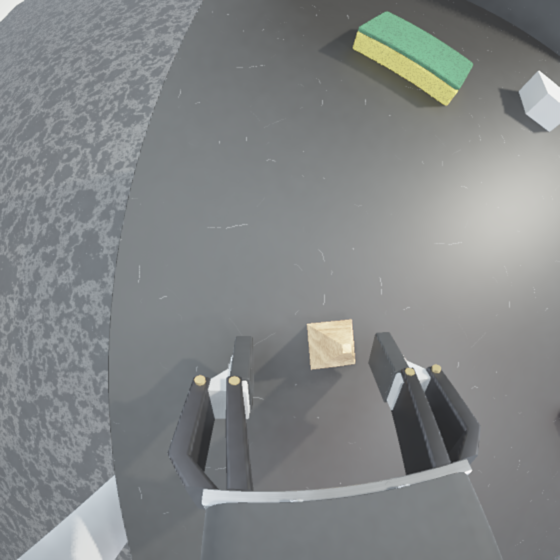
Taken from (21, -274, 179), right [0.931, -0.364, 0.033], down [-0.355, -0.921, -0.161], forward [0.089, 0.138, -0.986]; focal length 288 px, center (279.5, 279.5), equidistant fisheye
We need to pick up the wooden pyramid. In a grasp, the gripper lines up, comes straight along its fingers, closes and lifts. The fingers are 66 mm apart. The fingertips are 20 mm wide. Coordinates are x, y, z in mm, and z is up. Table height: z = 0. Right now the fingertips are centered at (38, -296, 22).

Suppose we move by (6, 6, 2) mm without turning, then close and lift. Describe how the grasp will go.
It's held firmly, and lifts cleanly.
